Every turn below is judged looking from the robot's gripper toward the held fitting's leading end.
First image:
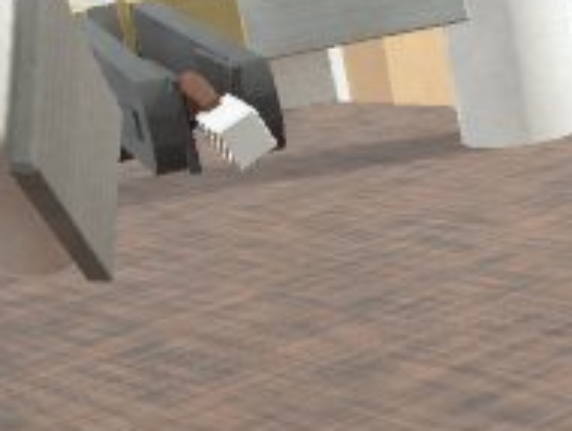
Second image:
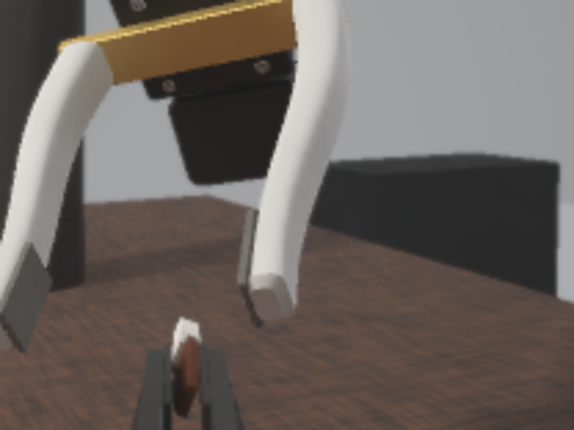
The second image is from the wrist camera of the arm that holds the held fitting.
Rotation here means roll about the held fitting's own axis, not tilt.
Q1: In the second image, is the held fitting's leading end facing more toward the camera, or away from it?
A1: away
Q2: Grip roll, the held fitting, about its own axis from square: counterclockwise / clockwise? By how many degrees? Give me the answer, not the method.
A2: 22 deg clockwise
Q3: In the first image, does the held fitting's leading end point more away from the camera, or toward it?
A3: toward
